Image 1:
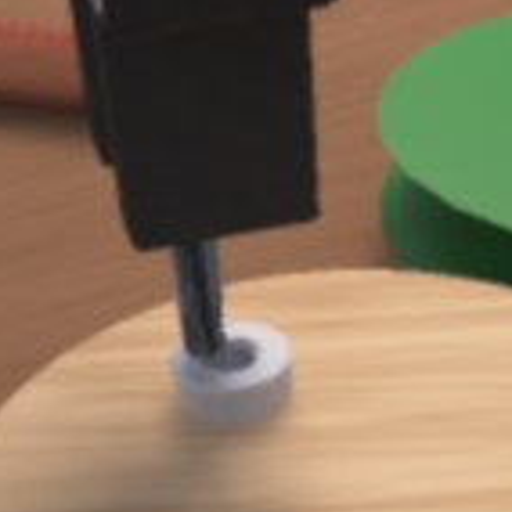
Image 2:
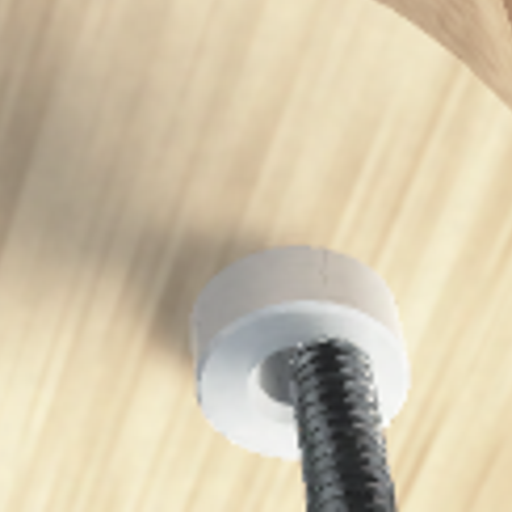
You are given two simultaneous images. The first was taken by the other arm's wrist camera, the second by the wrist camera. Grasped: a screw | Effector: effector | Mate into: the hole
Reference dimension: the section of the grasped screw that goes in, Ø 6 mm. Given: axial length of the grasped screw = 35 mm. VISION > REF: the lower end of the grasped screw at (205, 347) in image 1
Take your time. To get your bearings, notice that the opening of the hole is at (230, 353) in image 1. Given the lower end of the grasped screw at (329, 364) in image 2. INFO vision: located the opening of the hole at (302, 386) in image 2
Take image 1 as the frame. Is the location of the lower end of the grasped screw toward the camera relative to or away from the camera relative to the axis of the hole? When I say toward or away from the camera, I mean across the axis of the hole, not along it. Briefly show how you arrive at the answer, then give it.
Image 1: leading end at (205, 347), hole at (230, 353)
Image 2: leading end at (329, 364), hole at (302, 386)
Let g be the gap along the axis, d the offset away from image 1's camera, and s the offset to the right in image 1
s ≈ -3.0 mm
In image 1 it looks 1.1 mm out along the axis: 0.83 g + 0.56 d + 0.01 s = 1.1
In image 2 it looks 2.1 mm across the axis (right is positive): 0.95 d - 0.31 s = 2.1
Solving: g = 0.5 mm, d = 1.2 mm
So: away
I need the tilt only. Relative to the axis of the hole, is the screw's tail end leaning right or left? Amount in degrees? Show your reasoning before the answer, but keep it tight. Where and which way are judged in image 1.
Leading end at (205, 347)
10 mm back along its center line: (197, 279)
If it were straight, that would be at (197, 279)
The difference has a component of 0.0 px left
At about 8.17 px/mm, that's 0.0 / 8.17 = 0.0 mm
Its tail end leans asin(0.0 / 10) = 0° that way
So: 0°
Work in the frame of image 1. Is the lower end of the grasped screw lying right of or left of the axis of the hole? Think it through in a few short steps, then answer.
Leading end at (205, 347), hole at (230, 353)
Gap along the axis ≈ 0.5 mm
Pushed straight in, it lands at (206, 350)
Its miss has a component of 23.8 px left
Scale that way ≈ 7.86 px/mm
Offset = 23.8 / 7.86 = 3.0 mm
So: left
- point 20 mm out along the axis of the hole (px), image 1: (216, 213)
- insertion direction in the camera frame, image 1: [0.03, 0.76, 0.65]
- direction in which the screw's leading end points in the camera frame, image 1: [0.03, 0.76, 0.65]
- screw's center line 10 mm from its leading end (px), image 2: (350, 502)
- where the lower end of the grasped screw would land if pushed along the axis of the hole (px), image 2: (328, 358)
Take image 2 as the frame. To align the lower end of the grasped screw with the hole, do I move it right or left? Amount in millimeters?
left, 2.1 mm
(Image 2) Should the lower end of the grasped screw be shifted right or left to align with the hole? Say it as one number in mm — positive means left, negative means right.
+2.1
